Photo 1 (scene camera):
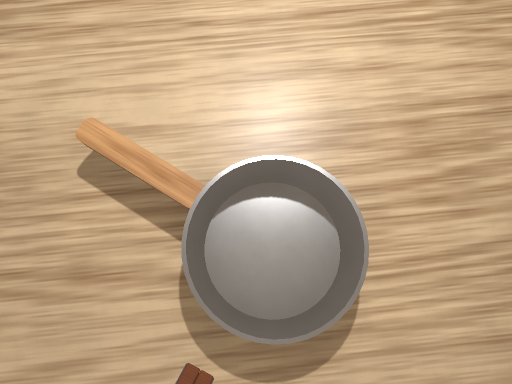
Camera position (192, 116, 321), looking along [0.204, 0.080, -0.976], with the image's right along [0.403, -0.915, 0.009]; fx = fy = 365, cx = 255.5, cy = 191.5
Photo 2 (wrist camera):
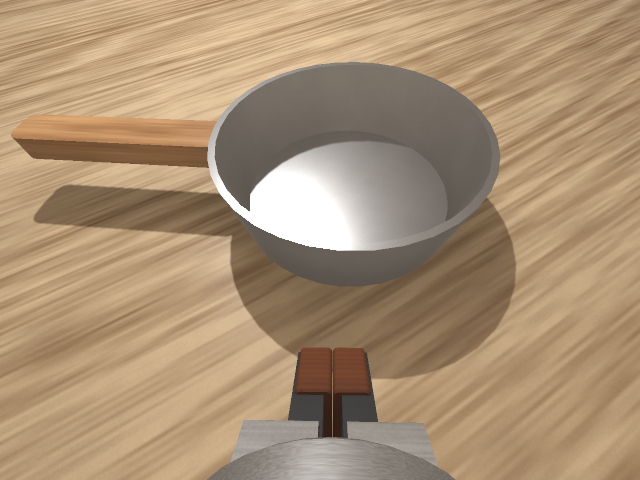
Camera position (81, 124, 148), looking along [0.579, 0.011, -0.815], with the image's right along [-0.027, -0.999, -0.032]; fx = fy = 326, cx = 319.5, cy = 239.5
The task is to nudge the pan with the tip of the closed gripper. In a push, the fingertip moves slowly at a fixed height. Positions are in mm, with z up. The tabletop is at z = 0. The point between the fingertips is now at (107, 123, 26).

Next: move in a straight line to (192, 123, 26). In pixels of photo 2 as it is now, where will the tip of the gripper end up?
(325, 200)

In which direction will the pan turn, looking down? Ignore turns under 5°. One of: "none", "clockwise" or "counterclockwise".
none
